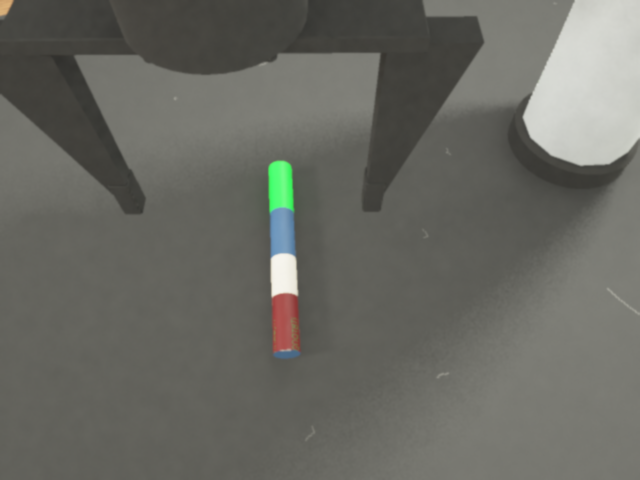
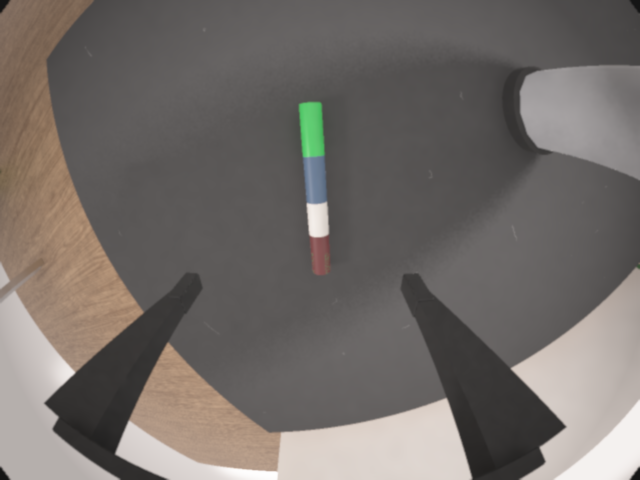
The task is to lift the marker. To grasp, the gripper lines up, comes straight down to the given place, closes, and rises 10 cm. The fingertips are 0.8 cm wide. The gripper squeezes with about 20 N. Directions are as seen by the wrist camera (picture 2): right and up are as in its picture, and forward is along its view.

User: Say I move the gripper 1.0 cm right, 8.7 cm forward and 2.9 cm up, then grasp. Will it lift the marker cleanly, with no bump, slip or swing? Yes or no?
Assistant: Yes

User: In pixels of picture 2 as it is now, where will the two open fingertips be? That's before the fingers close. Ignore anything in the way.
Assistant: (258, 232) and (380, 231)

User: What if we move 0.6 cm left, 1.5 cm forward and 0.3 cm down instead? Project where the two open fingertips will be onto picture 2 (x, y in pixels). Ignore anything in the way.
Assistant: (204, 281) and (383, 283)

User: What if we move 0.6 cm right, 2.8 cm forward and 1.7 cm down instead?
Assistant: (230, 301) and (394, 301)
